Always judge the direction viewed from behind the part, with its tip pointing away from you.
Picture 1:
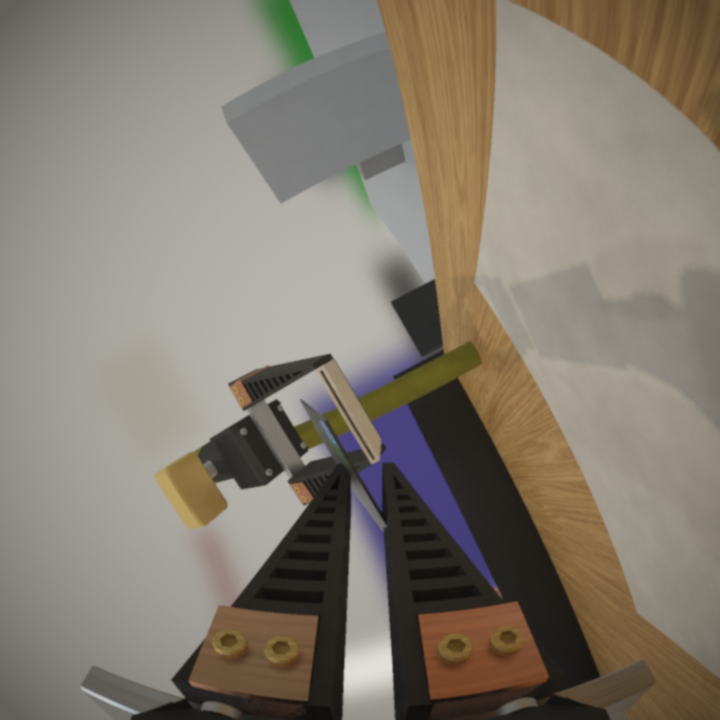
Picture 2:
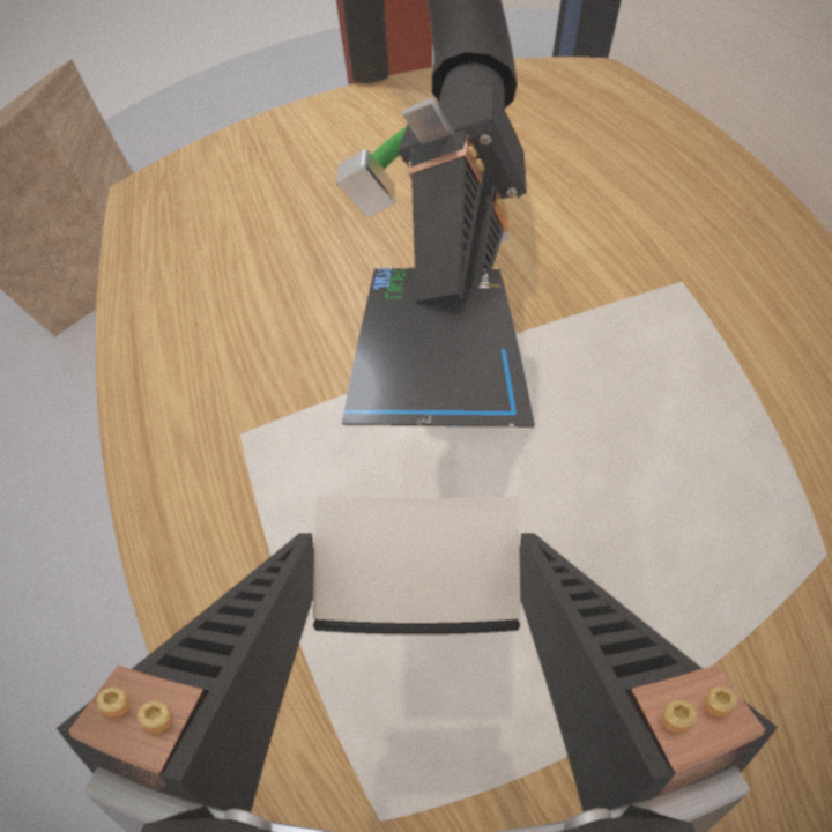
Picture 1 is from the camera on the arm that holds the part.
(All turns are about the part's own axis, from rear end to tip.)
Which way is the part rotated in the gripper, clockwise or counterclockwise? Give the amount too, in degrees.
Counterclockwise, 28.4°
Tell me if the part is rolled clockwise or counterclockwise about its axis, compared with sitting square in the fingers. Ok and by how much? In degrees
Counterclockwise, 28.4°
